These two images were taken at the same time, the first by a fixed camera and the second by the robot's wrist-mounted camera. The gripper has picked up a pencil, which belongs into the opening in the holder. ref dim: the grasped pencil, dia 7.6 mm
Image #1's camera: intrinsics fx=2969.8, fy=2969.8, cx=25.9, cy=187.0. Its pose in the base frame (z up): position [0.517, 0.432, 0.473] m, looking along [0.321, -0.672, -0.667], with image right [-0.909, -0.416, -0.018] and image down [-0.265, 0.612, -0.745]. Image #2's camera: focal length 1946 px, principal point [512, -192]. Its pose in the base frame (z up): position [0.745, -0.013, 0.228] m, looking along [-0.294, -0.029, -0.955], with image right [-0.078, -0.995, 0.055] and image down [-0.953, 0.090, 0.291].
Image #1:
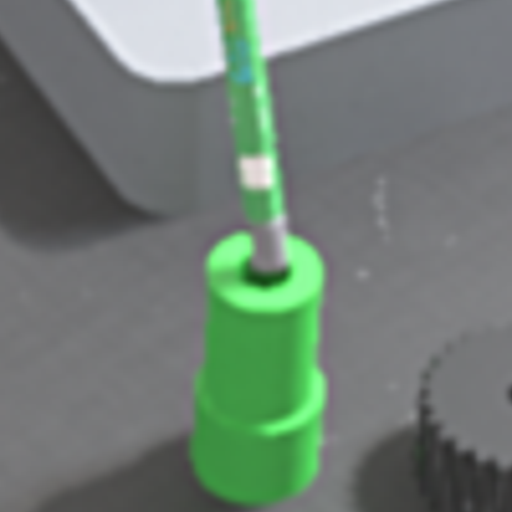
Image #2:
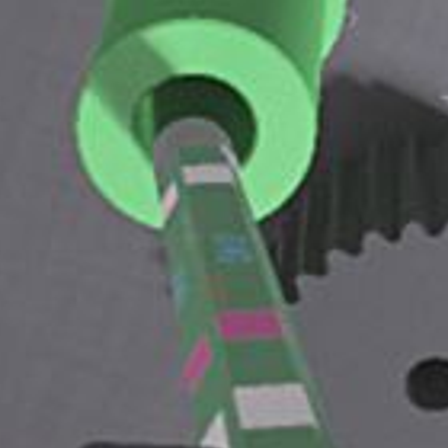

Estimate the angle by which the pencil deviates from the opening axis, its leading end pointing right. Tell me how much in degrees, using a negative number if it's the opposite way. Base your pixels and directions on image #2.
-6
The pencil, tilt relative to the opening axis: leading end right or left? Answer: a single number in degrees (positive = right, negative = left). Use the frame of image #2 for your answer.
-6
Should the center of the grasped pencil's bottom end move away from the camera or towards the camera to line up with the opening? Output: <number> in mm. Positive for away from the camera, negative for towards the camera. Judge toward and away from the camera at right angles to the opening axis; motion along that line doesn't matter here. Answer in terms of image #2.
-2
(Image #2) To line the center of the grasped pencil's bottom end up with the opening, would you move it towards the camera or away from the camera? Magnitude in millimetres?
Towards, 2 mm
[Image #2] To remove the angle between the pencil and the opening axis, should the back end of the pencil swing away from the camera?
Yes
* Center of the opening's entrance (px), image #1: [264, 269]
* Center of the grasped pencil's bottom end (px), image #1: [271, 265]
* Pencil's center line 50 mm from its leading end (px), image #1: [240, 42]
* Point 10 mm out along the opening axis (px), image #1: [266, 233]
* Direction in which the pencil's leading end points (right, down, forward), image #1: [0.16, 0.89, 0.44]
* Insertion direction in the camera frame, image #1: [0.02, 0.75, 0.67]
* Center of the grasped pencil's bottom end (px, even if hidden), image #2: [191, 154]
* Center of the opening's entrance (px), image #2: [195, 130]
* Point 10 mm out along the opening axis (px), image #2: [184, 178]
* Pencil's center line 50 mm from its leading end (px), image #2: [230, 304]
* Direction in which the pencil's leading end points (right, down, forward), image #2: [-0.22, -0.04, 0.98]
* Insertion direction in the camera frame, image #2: [-0.05, -0.29, 0.96]
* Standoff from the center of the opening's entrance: 2 mm
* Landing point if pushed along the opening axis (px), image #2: [193, 145]
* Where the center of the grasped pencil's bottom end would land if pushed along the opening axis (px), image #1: [270, 273]
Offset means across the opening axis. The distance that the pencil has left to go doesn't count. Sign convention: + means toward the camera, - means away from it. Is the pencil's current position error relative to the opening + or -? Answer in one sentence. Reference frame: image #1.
The error is +.
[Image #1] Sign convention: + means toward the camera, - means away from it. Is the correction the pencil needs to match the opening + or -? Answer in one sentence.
The correction is -.
